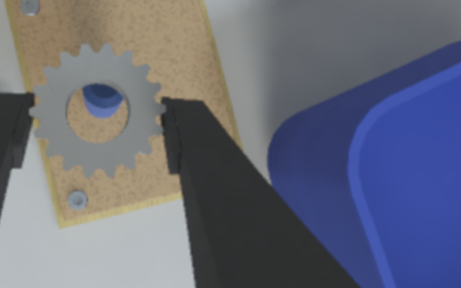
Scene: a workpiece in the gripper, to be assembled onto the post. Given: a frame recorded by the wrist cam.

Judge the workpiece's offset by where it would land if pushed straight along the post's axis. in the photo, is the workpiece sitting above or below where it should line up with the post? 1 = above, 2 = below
2
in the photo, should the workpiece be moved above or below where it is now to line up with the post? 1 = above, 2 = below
1
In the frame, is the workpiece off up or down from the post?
down
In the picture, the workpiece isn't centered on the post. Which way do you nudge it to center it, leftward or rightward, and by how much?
Rightward, 1.7 mm
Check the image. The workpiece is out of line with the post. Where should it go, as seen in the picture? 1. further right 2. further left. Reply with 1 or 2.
1
